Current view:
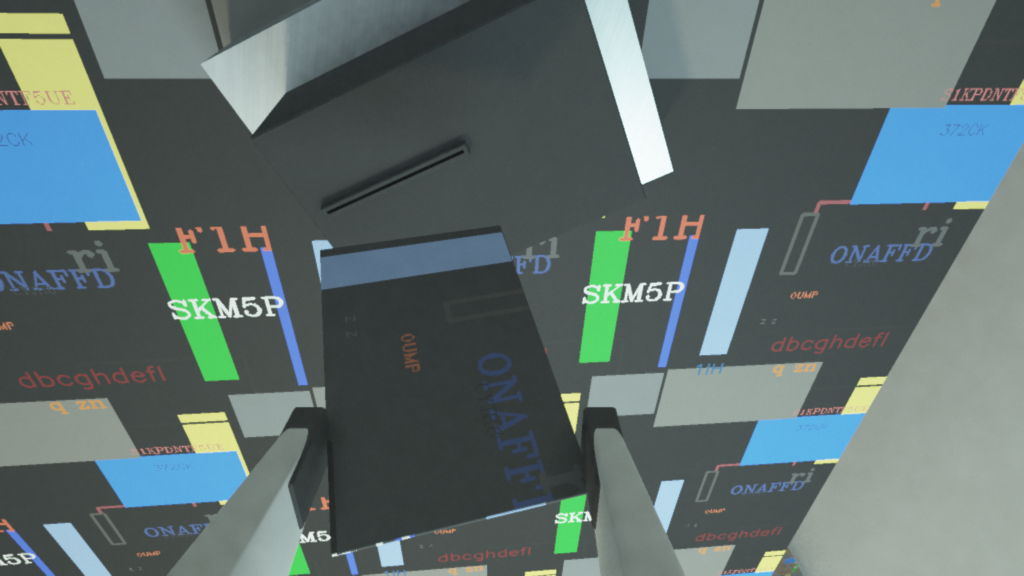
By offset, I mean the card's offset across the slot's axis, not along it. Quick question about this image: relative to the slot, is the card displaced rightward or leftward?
It's displaced rightward.
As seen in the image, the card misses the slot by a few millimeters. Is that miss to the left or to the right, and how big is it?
To the right, 8.3 mm
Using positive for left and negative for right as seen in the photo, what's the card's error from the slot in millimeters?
-8.3 mm
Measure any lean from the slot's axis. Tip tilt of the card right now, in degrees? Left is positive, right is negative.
+12°
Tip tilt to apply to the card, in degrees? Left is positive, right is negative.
-12°
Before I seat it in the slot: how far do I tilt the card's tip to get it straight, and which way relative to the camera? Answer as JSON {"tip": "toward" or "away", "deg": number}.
{"tip": "away", "deg": 10}
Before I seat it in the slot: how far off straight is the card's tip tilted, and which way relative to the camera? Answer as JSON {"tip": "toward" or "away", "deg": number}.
{"tip": "toward", "deg": 10}
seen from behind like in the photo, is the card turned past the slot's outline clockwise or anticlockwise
clockwise
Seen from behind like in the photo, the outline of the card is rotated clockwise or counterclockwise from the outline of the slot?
clockwise
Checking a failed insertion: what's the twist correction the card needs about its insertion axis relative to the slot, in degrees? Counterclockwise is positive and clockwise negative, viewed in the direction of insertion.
23°
